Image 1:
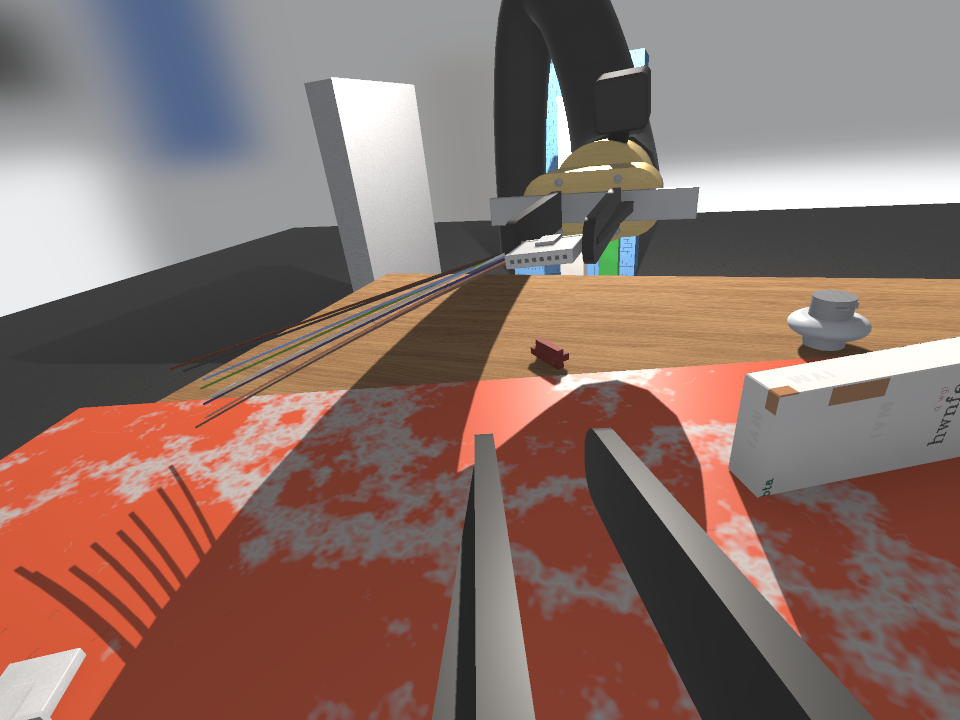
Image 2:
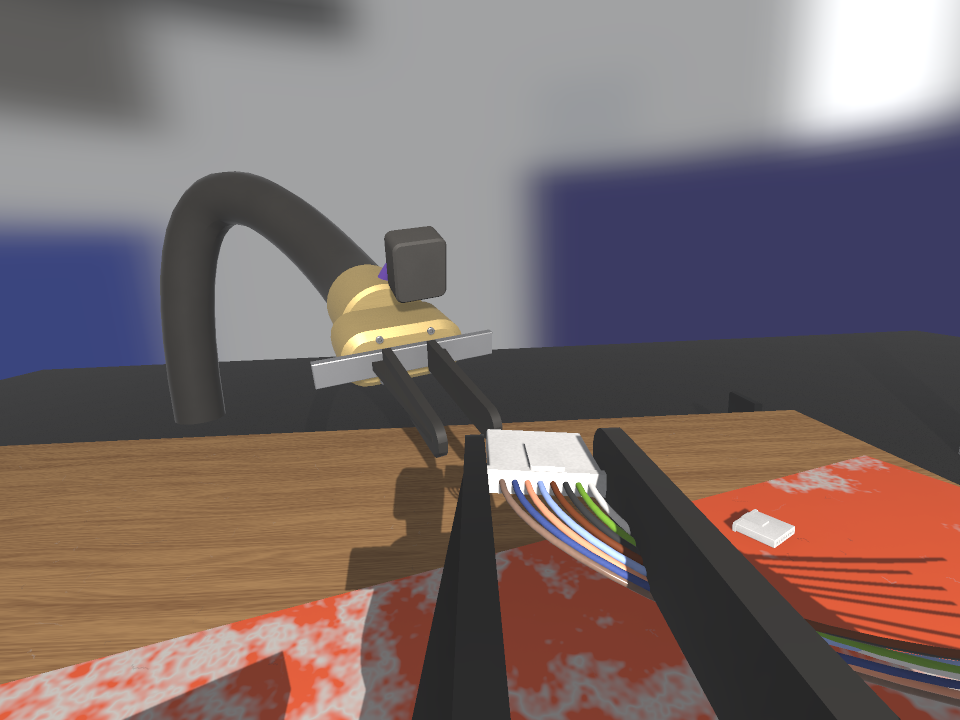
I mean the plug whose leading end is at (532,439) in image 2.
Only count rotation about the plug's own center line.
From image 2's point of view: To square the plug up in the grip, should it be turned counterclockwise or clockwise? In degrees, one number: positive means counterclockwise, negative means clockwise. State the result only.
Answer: +6
